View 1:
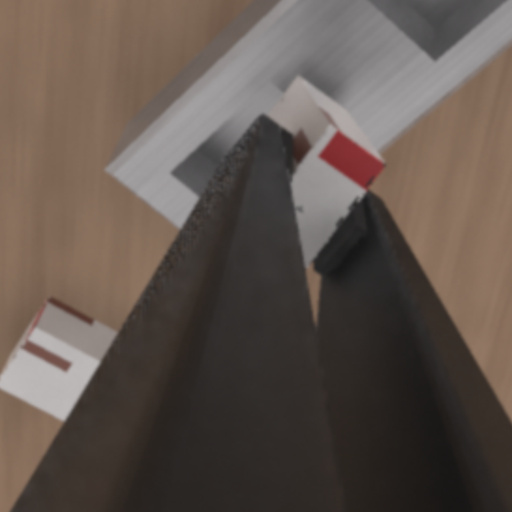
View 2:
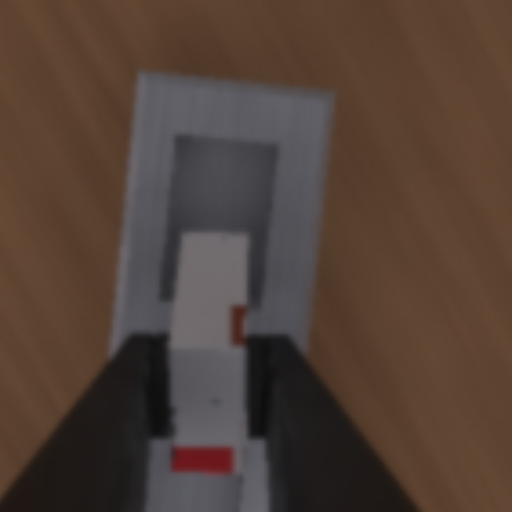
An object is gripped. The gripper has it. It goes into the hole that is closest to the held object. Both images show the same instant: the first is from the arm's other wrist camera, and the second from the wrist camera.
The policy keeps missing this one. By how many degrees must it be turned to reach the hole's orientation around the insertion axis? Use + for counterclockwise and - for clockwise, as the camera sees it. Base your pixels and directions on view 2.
-5°
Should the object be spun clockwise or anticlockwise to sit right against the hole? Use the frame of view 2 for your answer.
clockwise
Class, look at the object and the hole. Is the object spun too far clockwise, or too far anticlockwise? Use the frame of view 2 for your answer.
anticlockwise
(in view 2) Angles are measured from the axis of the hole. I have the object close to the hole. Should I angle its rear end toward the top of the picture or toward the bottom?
Top
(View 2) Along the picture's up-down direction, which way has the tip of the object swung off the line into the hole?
Upward
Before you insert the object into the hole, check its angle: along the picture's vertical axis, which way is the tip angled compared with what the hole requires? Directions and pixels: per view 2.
Up
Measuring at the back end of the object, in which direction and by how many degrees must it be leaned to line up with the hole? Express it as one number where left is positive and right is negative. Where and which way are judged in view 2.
-2°
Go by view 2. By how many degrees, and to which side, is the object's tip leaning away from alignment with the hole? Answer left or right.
2 degrees, right
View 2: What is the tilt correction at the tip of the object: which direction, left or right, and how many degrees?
Left, 2°
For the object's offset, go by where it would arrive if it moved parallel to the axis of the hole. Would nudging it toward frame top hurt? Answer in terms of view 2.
No
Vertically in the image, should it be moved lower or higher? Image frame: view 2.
Higher
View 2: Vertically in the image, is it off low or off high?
Low
